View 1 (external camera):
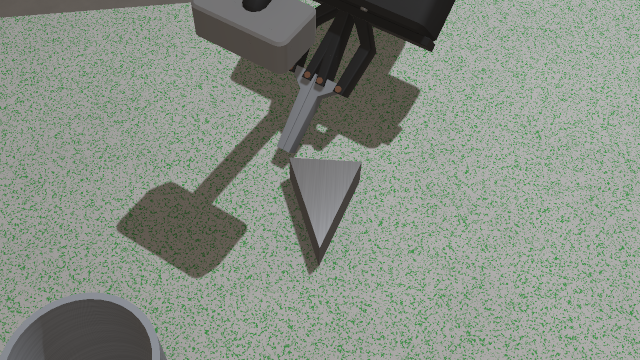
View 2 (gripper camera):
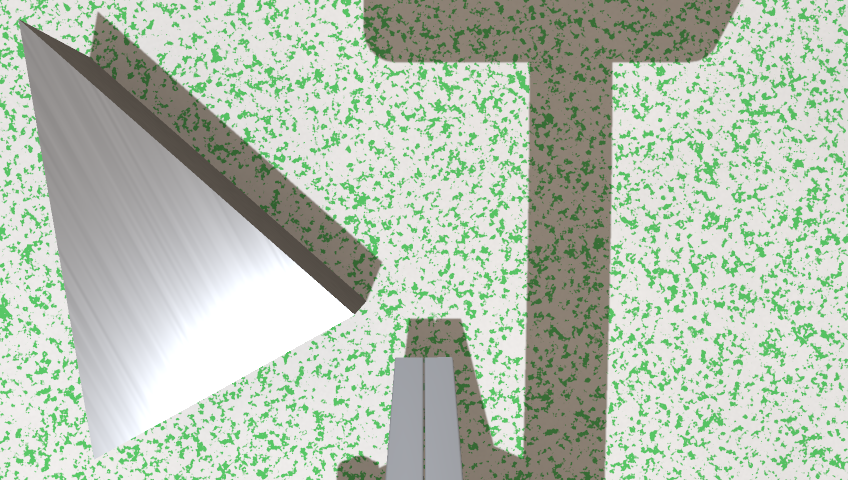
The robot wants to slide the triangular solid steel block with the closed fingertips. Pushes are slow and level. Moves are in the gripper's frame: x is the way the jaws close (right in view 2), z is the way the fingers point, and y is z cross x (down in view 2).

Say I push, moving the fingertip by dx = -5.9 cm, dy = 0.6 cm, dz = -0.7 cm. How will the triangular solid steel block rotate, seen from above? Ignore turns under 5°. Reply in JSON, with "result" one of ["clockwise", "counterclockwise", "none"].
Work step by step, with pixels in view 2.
The push goes from (424, 373) to (109, 421).
In view 2, it goes mostly left.
The center of mass is at (181, 262).
The push's line passes below the center of mass.
Pushing left, below the center of mass, turns it clockwise.
Answer: {"result": "clockwise"}
